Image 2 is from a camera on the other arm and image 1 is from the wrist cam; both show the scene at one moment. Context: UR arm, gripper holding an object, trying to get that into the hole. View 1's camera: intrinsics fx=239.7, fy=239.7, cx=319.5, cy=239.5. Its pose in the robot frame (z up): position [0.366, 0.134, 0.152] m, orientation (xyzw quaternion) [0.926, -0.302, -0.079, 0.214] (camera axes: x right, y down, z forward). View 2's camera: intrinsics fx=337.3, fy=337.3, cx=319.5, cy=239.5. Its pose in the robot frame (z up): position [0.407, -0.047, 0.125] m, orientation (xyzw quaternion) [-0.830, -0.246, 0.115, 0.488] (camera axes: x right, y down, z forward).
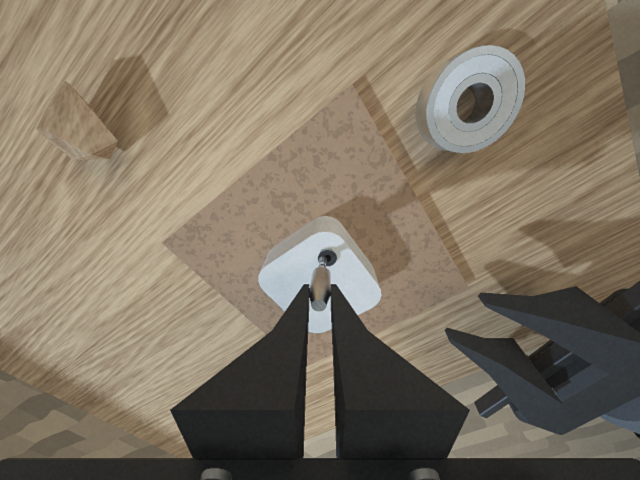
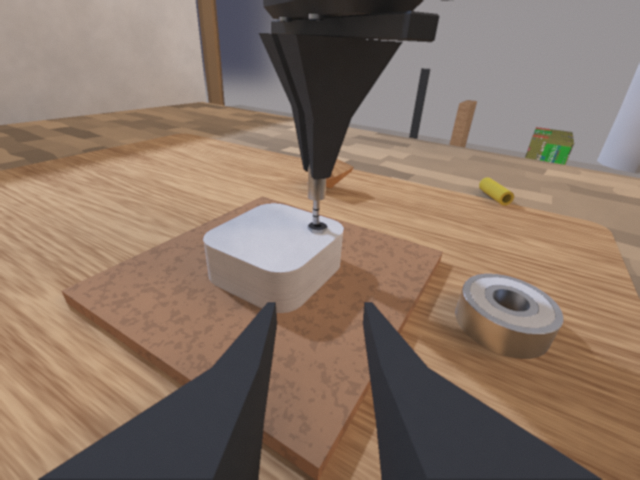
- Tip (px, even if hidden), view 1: (323, 258)
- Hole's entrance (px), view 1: (327, 258)
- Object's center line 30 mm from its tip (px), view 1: (319, 298)
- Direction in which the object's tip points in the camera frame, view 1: [0.06, -0.45, 0.89]
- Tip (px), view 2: (315, 223)
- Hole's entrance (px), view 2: (317, 225)
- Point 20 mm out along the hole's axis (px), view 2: (319, 188)
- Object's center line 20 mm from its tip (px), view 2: (316, 185)
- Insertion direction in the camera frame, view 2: [-0.05, 0.87, 0.50]
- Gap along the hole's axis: 0 mm
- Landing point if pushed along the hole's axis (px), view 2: (315, 223)
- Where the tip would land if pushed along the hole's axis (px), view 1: (323, 258)
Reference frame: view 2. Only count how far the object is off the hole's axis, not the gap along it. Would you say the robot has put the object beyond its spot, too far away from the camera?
Yes
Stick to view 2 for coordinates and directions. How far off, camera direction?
2 mm too far from the camera.
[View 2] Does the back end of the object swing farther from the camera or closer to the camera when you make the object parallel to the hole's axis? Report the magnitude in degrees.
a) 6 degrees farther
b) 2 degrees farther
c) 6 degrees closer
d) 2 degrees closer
d
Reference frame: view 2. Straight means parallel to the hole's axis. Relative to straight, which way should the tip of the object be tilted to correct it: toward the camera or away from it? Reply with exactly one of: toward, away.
away
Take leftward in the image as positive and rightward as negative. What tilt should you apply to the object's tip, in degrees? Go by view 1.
2°
